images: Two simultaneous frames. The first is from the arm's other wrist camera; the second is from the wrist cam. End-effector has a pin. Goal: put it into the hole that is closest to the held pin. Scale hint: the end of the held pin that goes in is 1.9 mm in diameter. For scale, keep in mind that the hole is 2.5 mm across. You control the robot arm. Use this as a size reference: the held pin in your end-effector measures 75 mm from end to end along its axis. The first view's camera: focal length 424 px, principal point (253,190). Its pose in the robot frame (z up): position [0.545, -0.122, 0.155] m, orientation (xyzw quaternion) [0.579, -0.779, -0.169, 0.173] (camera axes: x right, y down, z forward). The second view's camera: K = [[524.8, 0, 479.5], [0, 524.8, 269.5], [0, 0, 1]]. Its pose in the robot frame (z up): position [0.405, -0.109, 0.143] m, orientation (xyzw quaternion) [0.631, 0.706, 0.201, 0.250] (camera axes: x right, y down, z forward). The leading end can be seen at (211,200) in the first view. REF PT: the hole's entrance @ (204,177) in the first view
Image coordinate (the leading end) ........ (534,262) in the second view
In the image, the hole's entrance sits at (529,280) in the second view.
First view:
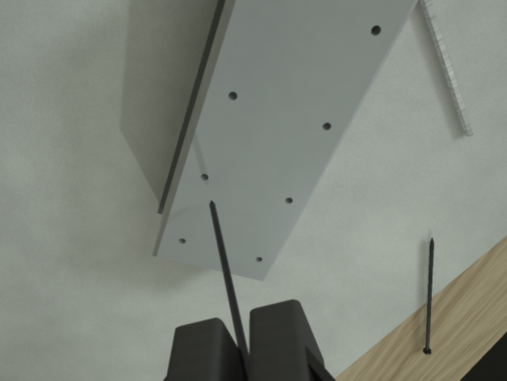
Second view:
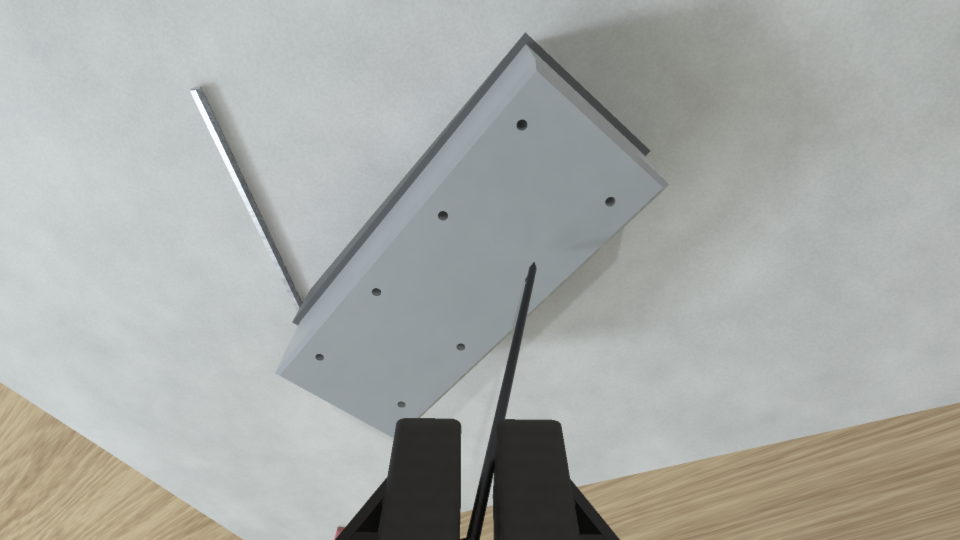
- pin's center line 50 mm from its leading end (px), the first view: (235,313)
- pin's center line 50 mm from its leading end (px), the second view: (500,414)
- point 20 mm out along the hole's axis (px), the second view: (537,325)
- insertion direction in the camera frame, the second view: [0.00, -0.50, 0.87]
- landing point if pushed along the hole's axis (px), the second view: (533,256)
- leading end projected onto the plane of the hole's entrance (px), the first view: (211,194)
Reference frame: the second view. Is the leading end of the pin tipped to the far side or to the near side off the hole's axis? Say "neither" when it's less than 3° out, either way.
neither
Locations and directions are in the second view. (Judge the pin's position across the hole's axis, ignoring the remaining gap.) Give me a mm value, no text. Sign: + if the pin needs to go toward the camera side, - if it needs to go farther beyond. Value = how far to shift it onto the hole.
-7
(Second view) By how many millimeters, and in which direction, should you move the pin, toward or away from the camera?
7 mm away from the camera
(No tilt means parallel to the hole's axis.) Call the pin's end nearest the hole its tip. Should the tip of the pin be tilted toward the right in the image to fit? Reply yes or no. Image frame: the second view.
no
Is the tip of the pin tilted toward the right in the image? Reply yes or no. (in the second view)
yes
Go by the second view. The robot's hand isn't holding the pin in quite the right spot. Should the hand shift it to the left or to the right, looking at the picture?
It should shift it to the left.
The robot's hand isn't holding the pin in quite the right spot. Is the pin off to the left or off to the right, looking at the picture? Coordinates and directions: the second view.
It's off to the right.
